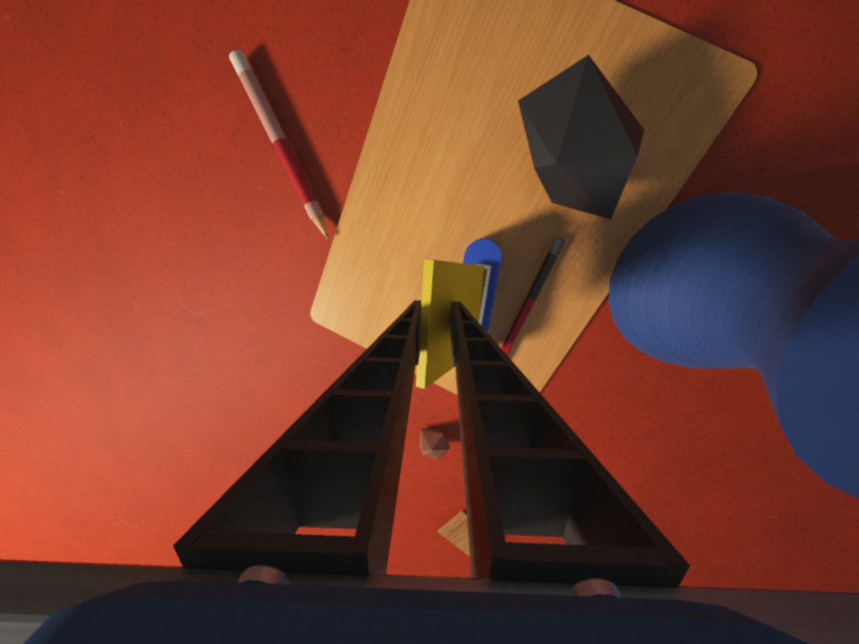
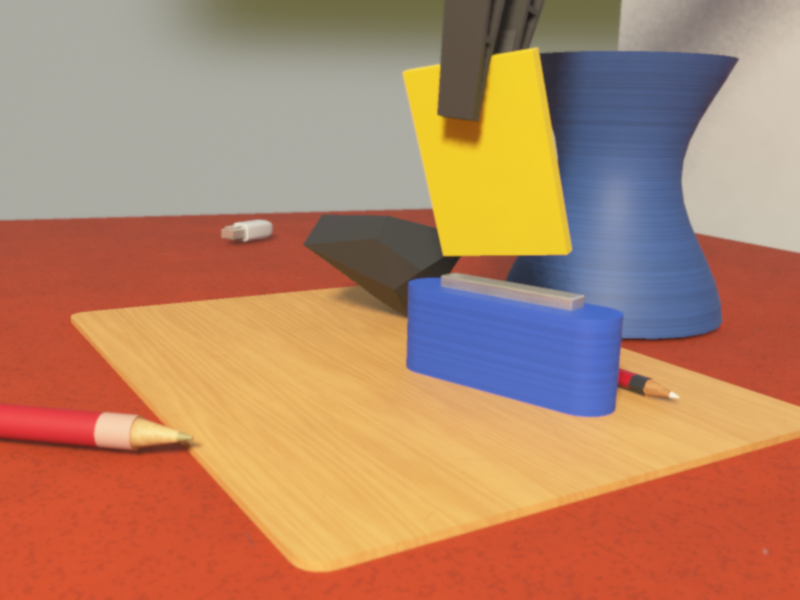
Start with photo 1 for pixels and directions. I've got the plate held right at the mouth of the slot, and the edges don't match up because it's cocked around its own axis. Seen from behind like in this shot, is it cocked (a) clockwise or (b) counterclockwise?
b

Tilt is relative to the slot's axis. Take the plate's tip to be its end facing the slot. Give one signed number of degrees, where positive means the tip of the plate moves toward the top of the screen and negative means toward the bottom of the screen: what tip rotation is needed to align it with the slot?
8

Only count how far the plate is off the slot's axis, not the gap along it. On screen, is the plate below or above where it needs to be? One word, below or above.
above

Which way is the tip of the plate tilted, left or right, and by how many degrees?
Right, 14 degrees

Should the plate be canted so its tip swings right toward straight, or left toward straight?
Left
